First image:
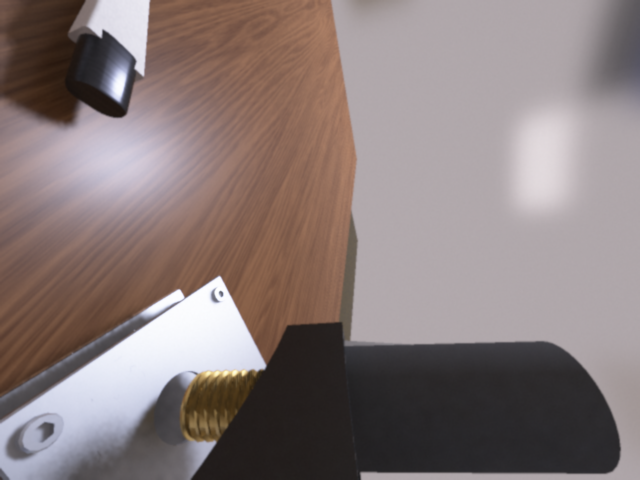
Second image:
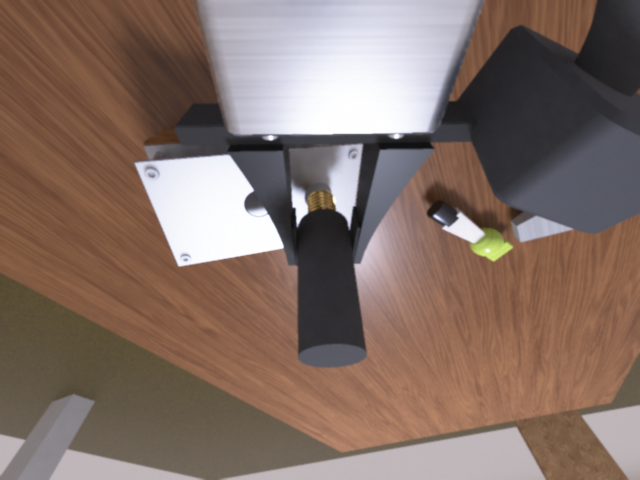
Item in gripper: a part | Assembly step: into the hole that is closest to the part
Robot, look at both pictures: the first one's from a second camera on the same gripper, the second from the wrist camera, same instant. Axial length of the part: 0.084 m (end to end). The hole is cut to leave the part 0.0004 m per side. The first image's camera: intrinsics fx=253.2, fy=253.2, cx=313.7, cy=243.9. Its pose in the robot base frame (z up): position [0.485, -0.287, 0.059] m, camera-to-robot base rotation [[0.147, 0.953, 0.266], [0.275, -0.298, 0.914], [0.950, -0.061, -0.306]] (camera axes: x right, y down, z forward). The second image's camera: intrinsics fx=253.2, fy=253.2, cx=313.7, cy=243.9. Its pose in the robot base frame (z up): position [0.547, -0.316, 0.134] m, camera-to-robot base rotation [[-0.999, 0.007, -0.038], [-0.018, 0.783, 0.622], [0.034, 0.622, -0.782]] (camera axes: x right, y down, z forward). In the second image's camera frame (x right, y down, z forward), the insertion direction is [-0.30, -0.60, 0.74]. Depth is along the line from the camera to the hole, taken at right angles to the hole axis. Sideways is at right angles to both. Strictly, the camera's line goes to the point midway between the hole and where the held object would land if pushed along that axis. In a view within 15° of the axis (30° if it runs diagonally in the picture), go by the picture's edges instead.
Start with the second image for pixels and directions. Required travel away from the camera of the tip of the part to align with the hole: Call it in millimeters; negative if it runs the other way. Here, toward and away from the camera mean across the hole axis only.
0.0
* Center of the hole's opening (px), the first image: (184, 405)
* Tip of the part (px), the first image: (198, 403)
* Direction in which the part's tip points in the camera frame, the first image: [-0.98, 0.10, 0.15]
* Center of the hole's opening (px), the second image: (318, 196)
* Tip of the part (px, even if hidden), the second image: (321, 200)
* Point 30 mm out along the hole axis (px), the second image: (337, 224)
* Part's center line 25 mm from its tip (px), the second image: (323, 232)
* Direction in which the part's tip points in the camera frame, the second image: [-0.03, -0.74, 0.67]
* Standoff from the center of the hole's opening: 5.2 mm
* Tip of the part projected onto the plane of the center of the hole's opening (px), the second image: (318, 196)
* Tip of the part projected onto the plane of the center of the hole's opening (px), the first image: (184, 405)
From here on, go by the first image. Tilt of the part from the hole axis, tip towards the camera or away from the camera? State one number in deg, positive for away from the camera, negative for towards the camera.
-18
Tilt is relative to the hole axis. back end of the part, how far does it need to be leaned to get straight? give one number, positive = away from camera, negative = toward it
-18°
